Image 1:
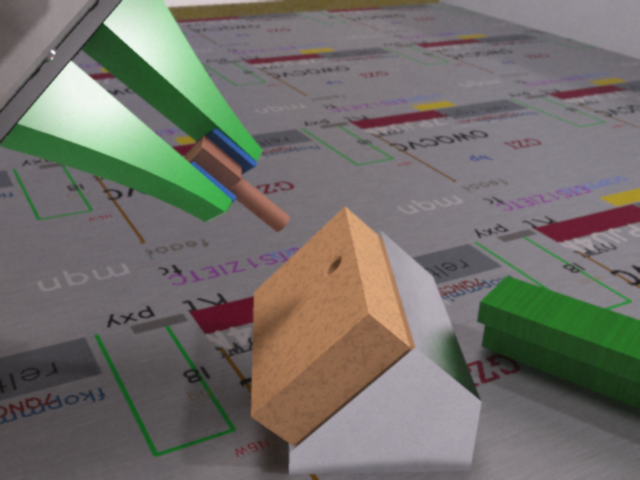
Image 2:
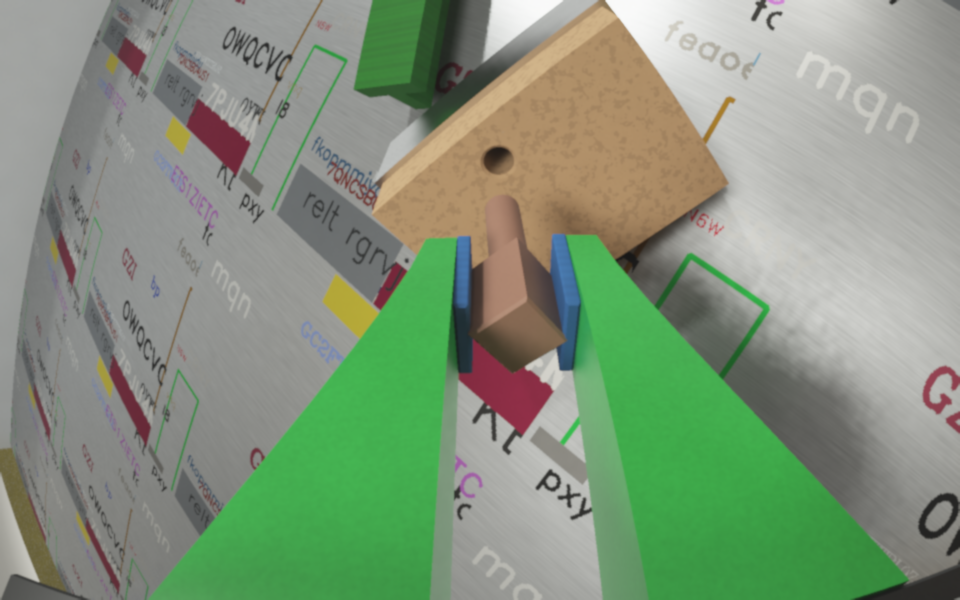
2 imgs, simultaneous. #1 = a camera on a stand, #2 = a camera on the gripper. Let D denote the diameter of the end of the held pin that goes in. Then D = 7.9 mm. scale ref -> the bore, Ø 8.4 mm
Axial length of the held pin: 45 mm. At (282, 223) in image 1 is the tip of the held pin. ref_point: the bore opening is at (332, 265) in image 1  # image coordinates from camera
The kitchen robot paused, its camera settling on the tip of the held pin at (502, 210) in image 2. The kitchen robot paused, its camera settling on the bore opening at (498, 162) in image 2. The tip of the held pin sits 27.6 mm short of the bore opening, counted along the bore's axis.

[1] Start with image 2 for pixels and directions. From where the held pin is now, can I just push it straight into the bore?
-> Yes. It's lined up and straight, so push it straight in.
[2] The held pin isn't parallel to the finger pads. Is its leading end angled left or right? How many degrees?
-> 1.8° left
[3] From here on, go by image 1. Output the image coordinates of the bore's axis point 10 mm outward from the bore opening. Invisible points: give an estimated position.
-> (315, 250)
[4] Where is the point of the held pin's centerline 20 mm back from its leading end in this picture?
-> (244, 192)
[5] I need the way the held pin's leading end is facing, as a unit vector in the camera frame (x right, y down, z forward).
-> [0.71, 0.58, 0.40]
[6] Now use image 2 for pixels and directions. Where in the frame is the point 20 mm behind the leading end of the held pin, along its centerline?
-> (508, 256)
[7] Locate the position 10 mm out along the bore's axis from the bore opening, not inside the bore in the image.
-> (499, 177)
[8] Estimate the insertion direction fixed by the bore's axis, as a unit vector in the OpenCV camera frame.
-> [0.00, -0.61, 0.79]
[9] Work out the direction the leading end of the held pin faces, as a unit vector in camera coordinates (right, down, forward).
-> [-0.03, -0.59, 0.80]
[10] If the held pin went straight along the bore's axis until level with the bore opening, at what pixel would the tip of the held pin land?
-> (499, 162)
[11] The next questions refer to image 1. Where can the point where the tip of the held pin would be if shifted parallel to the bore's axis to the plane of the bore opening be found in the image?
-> (332, 265)
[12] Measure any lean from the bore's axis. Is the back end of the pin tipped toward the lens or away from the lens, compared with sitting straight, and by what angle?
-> Toward the lens, 2.2°
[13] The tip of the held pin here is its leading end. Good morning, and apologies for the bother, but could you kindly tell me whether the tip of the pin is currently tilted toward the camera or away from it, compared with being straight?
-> Away
